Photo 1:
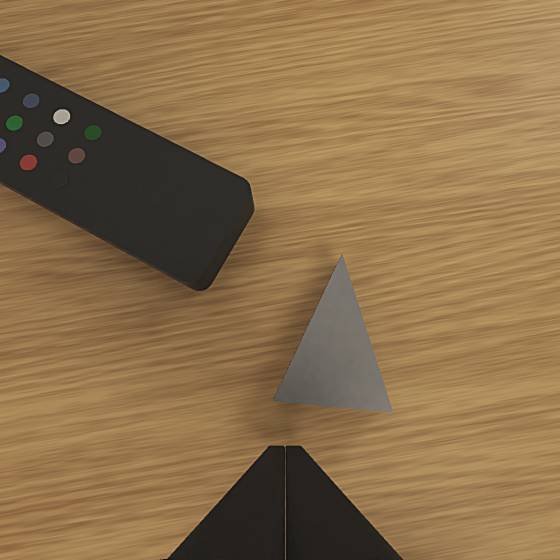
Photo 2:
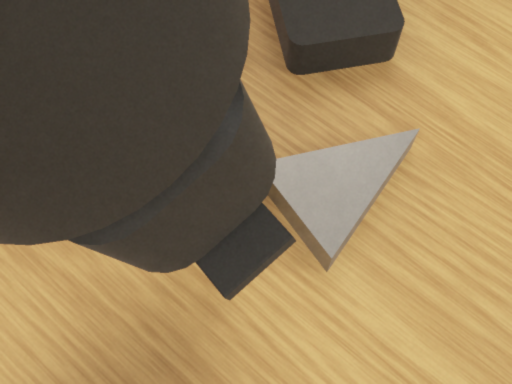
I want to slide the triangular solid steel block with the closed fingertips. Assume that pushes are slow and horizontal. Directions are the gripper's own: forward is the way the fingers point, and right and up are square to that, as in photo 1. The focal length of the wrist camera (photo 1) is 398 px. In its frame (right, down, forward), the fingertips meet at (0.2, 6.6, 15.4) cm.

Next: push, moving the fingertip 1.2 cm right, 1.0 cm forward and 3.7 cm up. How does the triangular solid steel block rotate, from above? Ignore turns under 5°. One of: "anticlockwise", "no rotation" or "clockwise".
clockwise

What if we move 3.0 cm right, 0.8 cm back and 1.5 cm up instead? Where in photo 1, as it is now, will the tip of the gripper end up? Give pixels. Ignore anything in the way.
(368, 419)

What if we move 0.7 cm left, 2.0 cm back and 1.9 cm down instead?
(264, 532)

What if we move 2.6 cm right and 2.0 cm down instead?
(352, 501)
